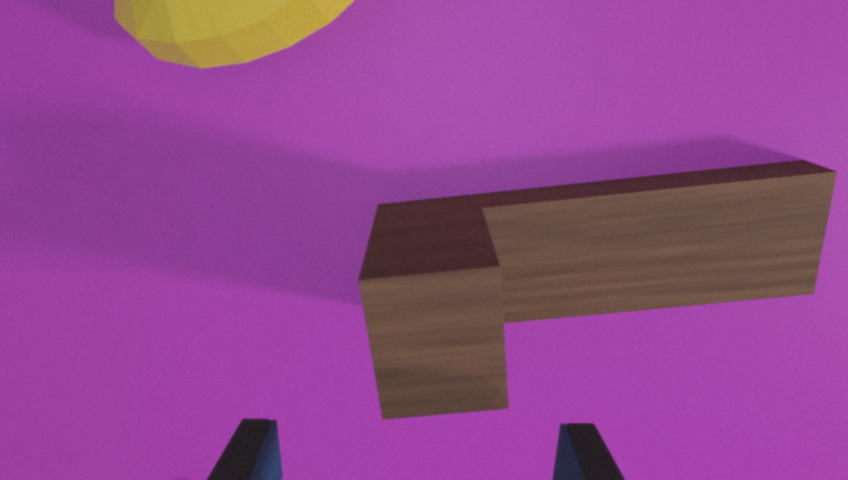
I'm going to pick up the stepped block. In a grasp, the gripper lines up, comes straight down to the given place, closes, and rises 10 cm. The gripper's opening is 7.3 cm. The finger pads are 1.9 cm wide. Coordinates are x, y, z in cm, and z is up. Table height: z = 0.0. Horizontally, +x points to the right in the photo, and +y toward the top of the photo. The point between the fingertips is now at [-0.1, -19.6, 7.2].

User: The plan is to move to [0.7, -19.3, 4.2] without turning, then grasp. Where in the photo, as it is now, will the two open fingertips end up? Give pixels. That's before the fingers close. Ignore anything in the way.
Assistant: [326, 370] and [558, 373]

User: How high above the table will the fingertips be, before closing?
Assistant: 4.2 cm

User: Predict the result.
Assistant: It's held firmly, and lifts cleanly.
